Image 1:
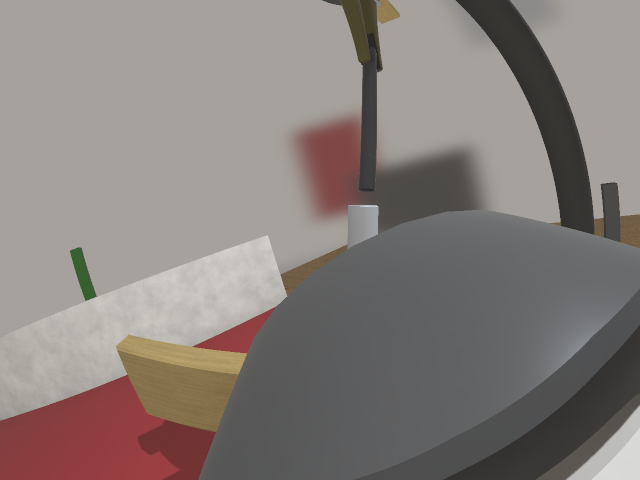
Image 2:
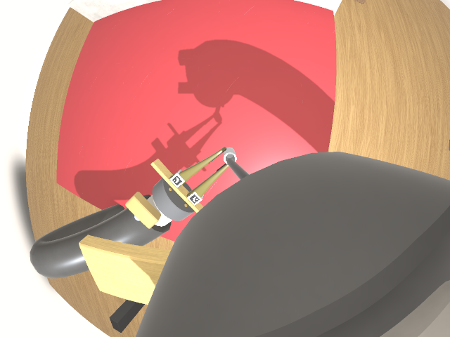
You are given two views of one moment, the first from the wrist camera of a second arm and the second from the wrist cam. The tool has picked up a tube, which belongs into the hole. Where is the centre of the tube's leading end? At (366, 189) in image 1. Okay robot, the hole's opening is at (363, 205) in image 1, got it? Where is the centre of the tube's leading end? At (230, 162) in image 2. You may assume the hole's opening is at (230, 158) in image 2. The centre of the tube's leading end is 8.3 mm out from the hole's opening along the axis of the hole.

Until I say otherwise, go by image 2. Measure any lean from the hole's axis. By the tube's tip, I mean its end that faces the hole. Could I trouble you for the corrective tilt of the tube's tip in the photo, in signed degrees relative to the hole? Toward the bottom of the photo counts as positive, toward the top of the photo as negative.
-2.1°
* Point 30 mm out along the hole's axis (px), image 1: (362, 149)
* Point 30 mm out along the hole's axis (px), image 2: (231, 165)
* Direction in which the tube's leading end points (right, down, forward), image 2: [-0.17, -0.25, 0.95]
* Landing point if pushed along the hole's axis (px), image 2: (230, 160)
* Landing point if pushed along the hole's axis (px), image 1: (366, 205)
